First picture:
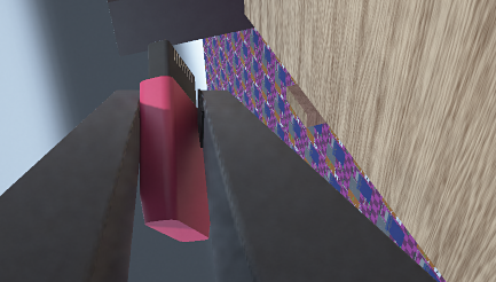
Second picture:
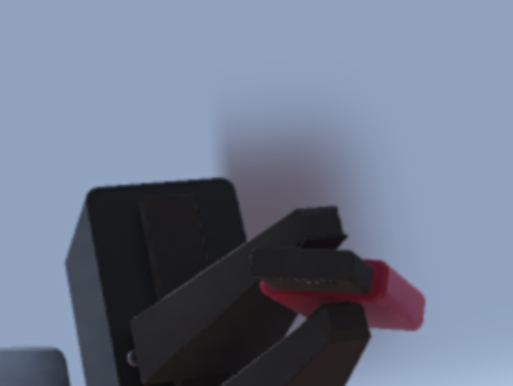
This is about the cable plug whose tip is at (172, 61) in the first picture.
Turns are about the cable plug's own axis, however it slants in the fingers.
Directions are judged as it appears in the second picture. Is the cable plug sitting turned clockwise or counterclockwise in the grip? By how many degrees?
Clockwise, 22°
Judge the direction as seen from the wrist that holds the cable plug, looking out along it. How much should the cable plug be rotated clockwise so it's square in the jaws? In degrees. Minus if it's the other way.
+22
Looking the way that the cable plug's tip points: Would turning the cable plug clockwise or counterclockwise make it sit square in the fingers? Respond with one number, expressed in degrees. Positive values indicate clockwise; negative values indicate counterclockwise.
+22
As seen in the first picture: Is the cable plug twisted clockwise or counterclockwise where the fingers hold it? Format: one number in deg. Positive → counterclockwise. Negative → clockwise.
+22
